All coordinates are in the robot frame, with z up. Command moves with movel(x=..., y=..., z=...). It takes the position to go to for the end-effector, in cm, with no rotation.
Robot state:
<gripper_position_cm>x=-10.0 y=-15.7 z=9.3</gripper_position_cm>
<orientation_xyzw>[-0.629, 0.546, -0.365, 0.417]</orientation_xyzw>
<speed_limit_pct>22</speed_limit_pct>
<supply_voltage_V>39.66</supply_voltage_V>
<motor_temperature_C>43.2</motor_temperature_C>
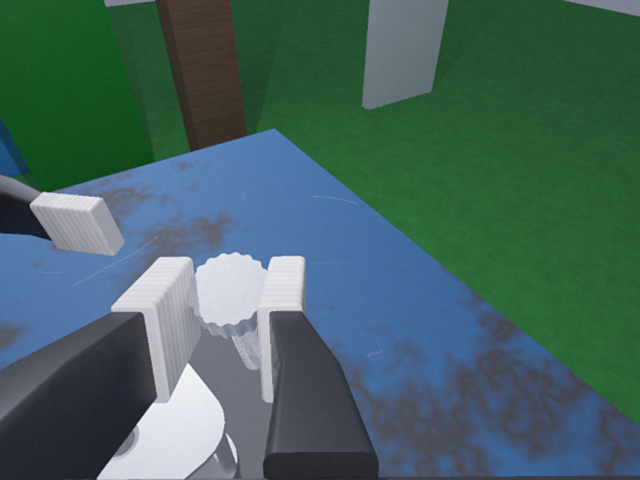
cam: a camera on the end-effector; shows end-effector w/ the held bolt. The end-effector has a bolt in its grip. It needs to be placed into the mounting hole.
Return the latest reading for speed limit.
22%
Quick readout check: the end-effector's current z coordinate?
9.3
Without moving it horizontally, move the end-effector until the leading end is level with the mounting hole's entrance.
movel(x=-10.0, y=-15.7, z=8.9)
